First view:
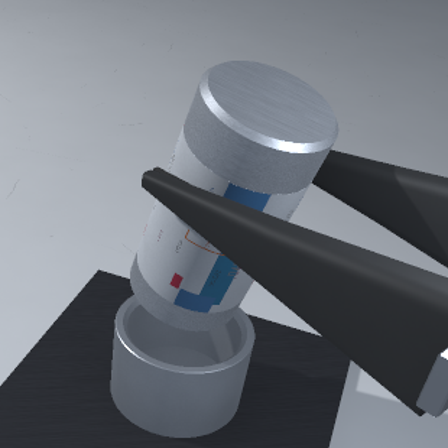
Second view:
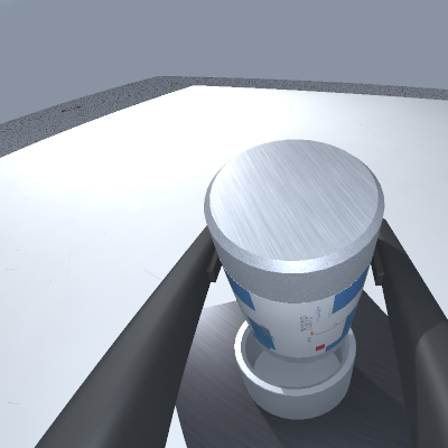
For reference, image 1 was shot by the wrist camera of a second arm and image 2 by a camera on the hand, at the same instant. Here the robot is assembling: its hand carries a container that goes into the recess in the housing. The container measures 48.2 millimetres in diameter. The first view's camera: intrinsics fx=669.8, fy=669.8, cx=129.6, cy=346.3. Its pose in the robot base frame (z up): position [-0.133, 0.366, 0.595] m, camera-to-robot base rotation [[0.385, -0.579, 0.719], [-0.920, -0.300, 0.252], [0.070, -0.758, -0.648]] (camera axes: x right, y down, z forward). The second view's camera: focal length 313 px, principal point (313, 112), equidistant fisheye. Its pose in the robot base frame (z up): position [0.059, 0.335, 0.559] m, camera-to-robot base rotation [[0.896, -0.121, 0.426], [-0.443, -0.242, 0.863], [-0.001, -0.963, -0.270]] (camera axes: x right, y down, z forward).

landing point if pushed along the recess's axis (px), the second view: (300, 333)
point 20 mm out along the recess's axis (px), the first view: (191, 287)
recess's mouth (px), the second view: (294, 343)
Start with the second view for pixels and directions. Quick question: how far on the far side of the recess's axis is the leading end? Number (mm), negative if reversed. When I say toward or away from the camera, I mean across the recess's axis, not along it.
+6.3
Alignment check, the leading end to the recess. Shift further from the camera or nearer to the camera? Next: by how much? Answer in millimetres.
6.3 mm nearer
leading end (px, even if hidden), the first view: (183, 289)
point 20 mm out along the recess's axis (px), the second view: (293, 321)
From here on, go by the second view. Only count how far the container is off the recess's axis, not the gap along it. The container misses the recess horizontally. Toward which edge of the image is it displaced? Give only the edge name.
right
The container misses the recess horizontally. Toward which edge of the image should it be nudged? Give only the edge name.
left
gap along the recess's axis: 13.8 mm
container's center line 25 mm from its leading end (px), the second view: (298, 298)
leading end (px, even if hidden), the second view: (300, 318)
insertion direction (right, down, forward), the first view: [-0.07, 0.76, 0.65]
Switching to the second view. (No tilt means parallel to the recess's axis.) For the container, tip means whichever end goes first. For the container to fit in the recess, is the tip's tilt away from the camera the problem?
Yes
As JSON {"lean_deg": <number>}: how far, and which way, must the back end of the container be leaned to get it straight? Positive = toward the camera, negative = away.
{"lean_deg": -15.4}
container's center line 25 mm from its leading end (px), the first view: (202, 248)
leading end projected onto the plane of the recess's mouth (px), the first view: (179, 315)
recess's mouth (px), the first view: (185, 325)
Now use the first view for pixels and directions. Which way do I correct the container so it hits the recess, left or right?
right
